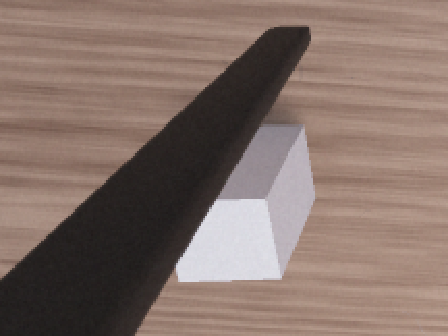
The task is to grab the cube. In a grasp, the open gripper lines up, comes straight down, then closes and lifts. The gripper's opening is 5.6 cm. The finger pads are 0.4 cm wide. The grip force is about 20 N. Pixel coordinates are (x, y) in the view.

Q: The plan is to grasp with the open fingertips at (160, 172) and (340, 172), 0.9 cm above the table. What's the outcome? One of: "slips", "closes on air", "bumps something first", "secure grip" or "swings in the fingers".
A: secure grip
